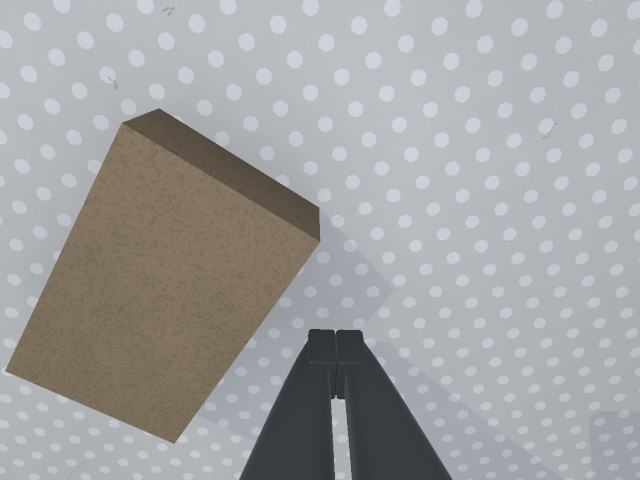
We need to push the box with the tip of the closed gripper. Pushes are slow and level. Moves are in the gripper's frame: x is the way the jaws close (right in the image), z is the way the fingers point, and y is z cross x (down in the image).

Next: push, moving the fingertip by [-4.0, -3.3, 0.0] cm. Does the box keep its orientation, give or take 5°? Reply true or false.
false

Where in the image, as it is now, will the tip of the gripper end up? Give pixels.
[211, 259]
